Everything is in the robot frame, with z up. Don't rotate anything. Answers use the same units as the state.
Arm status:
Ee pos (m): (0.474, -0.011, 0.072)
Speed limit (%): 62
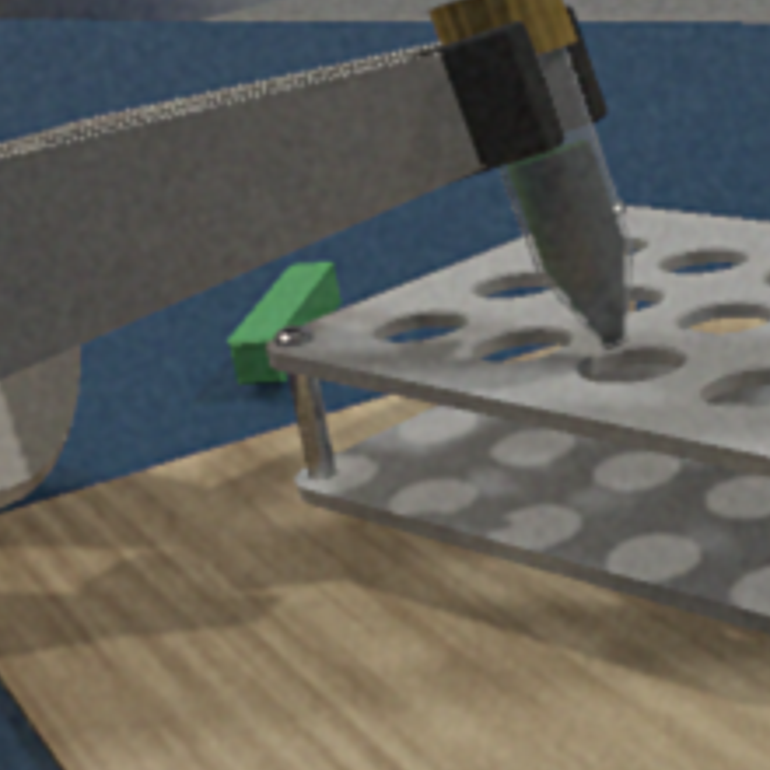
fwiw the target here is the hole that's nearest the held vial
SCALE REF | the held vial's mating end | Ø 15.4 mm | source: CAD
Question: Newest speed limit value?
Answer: 62%
